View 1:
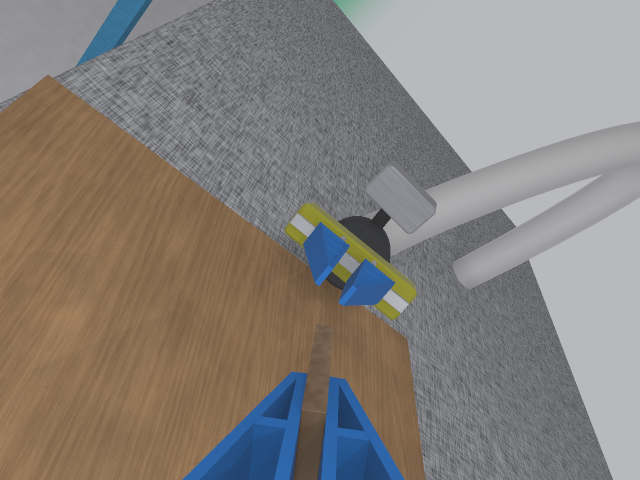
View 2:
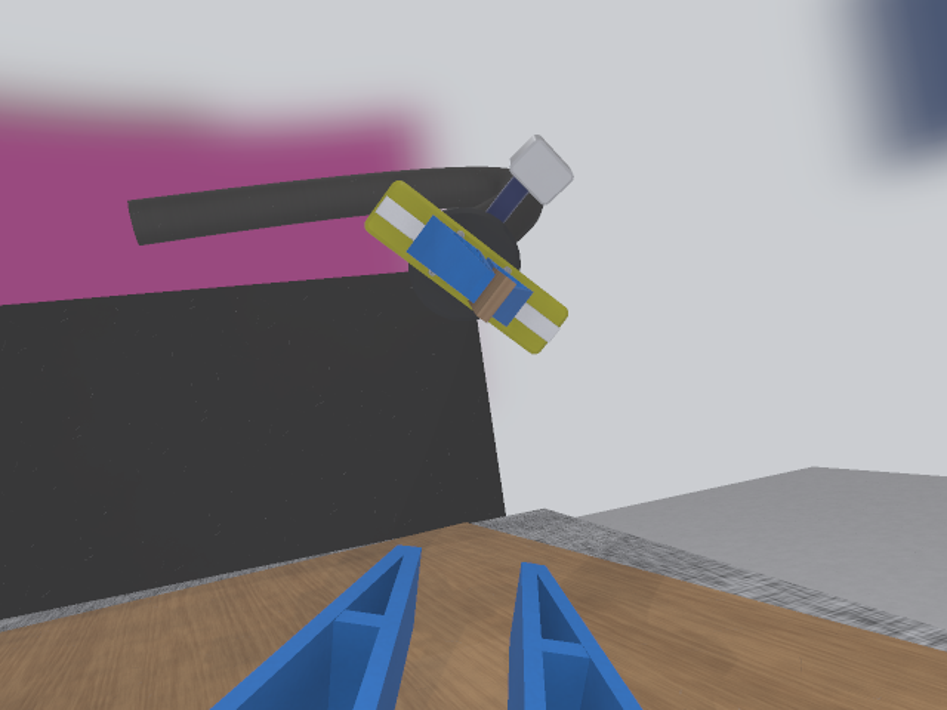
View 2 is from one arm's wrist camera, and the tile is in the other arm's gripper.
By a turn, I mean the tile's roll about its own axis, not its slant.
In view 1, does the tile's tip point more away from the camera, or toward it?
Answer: Away
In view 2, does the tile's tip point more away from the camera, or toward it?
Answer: Toward
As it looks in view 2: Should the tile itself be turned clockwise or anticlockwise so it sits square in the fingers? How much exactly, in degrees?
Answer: 0 degrees
